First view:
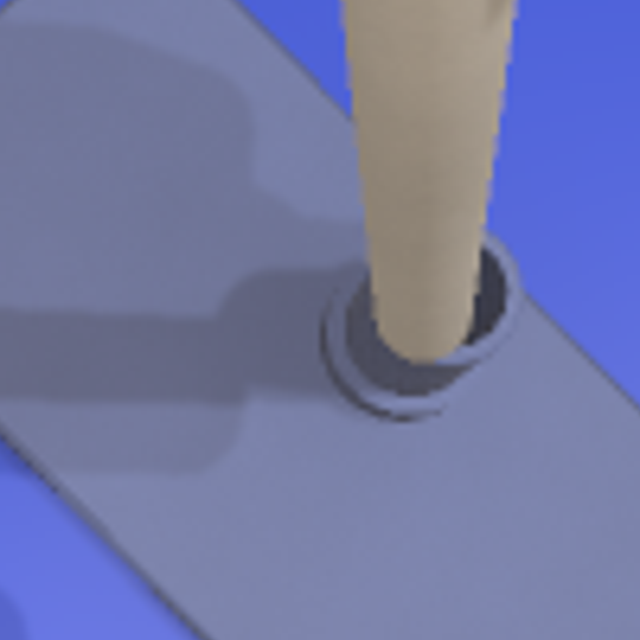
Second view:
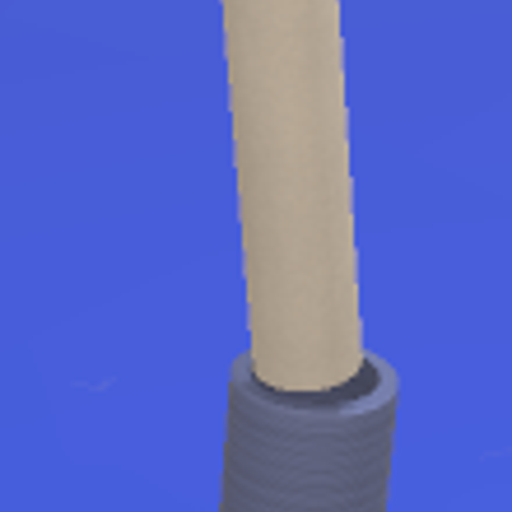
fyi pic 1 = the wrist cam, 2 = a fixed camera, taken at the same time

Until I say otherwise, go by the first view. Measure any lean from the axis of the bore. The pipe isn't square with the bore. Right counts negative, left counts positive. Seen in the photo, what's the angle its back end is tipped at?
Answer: 10°
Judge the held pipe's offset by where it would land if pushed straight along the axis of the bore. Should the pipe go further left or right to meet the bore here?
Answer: right
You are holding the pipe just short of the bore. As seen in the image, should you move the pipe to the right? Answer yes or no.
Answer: Yes
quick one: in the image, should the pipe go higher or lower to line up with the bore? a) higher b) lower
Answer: a
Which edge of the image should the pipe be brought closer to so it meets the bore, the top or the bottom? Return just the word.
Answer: top
